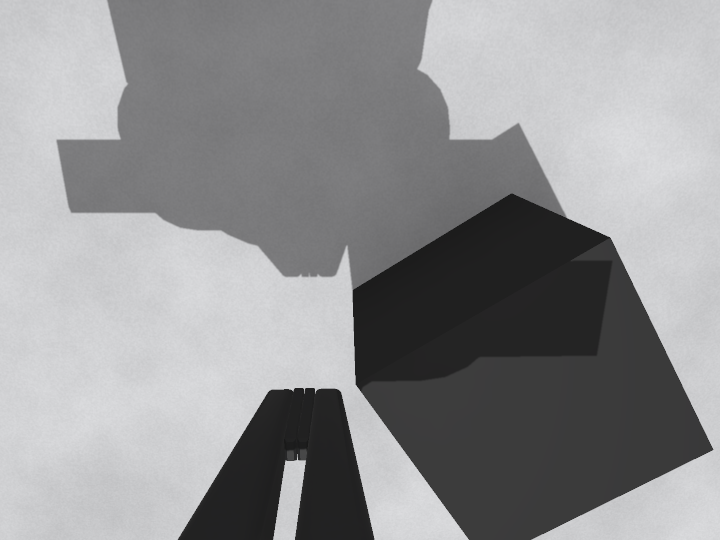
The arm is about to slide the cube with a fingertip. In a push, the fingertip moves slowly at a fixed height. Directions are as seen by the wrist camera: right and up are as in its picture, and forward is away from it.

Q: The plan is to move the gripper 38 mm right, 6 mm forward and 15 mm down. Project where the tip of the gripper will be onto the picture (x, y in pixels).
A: (463, 451)

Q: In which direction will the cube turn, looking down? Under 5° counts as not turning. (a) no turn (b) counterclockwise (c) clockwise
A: b

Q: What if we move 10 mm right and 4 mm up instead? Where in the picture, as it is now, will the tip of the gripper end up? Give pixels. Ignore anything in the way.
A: (349, 377)

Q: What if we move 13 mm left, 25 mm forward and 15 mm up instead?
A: (268, 318)

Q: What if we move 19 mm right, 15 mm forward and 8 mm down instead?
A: (384, 412)
